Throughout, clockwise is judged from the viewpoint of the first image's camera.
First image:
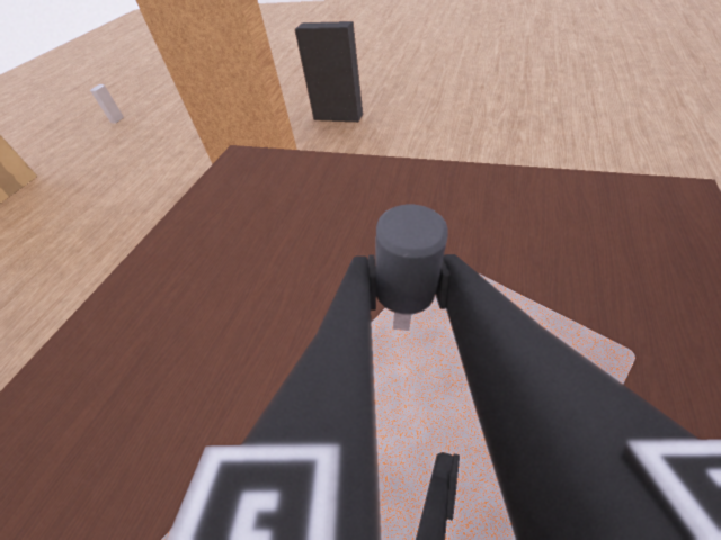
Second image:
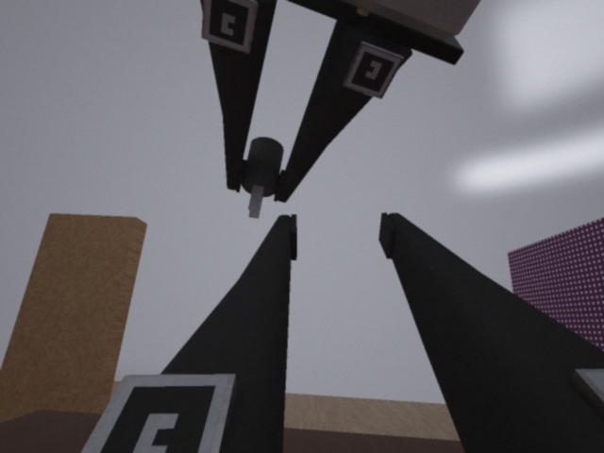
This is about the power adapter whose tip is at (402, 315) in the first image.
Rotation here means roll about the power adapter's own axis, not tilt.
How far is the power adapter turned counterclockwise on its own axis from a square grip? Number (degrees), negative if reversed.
-8
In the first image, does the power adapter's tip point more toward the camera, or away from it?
away
